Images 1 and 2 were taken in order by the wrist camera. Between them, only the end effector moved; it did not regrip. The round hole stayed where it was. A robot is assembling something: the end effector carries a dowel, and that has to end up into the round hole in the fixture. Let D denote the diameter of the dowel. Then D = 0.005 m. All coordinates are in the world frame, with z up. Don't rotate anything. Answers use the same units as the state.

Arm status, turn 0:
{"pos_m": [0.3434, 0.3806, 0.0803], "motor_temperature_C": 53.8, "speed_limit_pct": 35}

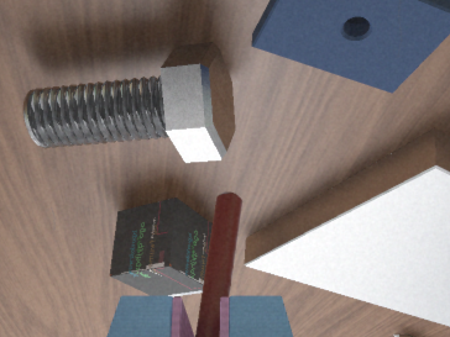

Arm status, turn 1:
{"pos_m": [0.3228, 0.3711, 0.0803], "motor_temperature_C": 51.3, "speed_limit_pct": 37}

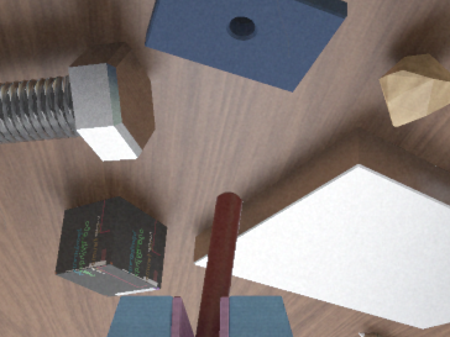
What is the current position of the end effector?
[0.3228, 0.3711, 0.0803]
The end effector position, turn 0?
[0.3434, 0.3806, 0.0803]
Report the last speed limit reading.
37%
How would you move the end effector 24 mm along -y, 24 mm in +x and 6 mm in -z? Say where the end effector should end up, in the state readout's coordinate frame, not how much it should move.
[0.3468, 0.3471, 0.0743]
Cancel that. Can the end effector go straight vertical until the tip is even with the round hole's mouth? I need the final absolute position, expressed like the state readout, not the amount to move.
[0.3228, 0.3711, 0.0445]
